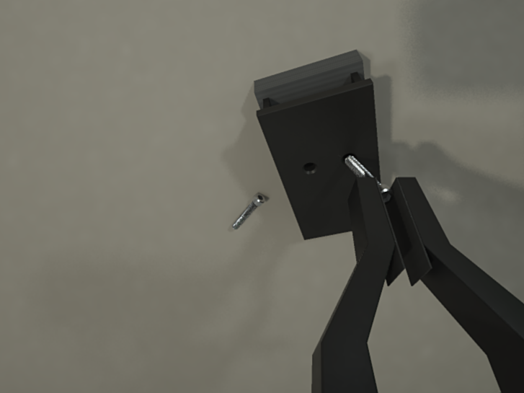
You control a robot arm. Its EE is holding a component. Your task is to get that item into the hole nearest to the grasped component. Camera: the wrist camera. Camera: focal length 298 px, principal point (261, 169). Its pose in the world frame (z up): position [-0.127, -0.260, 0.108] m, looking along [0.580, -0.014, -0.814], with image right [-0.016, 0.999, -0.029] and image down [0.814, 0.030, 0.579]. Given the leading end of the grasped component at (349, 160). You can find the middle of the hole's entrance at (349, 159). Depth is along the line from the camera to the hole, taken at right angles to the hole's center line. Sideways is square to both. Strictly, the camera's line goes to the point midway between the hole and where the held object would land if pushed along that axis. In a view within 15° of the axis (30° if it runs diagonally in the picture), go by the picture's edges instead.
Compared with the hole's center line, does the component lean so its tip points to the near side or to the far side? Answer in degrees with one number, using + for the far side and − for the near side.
+7

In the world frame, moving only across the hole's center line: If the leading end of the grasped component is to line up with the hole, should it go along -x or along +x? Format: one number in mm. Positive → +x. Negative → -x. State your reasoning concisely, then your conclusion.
Move right ≈ 0.0 mm, along [-0.43, 0.90, 0.01]
Move to the far side ≈ 0.0 mm, along [0.89, 0.43, -0.11]
x: 0.0 × -0.43 + 0.0 × 0.89 = 0.0 mm
=> 0.0

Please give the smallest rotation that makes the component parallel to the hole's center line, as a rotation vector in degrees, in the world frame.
[10, 13, -2]

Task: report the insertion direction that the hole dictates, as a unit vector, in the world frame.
[-0.11, -0.04, -0.99]

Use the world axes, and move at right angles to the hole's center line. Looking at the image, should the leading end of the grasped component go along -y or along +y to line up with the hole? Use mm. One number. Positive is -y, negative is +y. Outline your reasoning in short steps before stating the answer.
Move right ≈ 0.0 mm, along [-0.43, 0.90, 0.01]
Move to the far side ≈ 0.0 mm, along [0.89, 0.43, -0.11]
y: 0.0 × 0.9 + 0.0 × 0.43 = 0.0 mm
=> 0.0

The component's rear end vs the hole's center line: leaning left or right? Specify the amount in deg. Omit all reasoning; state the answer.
right, 14 deg

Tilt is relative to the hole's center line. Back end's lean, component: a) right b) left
a
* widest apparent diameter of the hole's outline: 12 px
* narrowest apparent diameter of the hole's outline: 9 px
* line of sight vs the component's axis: 38 deg
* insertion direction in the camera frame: [-0.01, -0.66, 0.75]
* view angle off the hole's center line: 43 deg

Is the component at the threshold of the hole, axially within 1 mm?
yes
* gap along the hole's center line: 0.8 mm
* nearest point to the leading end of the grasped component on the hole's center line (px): (349, 160)
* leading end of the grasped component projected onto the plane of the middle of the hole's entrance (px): (349, 159)
